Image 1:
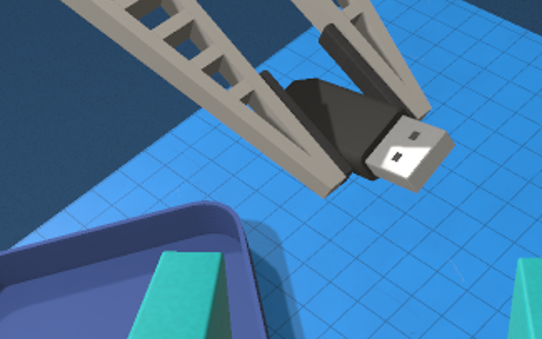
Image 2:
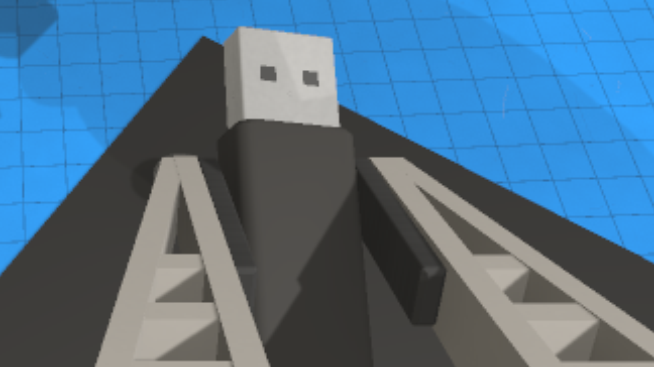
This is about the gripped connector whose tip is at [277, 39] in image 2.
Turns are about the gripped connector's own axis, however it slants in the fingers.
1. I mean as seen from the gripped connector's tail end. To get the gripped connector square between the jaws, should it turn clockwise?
No
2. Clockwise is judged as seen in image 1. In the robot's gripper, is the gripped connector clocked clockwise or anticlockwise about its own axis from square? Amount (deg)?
14.3 degrees anticlockwise
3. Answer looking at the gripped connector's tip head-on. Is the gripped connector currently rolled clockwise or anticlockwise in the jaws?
Anticlockwise
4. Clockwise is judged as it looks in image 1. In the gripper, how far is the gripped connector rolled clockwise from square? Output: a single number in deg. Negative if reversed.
-14.3
